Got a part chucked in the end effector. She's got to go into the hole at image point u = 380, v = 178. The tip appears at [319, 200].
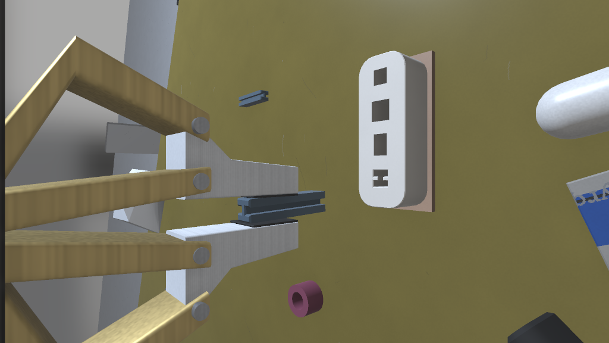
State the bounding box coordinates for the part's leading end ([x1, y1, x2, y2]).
[313, 191, 325, 209]
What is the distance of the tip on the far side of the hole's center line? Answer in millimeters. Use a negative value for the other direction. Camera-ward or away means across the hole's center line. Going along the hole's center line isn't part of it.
-2.8
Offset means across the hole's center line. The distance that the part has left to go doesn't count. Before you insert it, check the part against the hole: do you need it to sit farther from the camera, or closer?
Farther
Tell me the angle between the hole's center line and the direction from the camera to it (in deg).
35°
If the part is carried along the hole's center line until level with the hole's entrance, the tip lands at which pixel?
[386, 195]
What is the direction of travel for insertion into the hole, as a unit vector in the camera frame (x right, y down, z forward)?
[0.74, 0.00, 0.67]
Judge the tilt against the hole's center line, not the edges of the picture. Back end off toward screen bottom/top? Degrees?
Toward screen bottom, 2°
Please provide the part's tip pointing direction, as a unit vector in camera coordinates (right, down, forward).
[0.75, -0.04, 0.66]
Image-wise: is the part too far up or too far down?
Too far down
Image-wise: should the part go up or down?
Up
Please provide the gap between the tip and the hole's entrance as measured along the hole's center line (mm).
46.1 mm
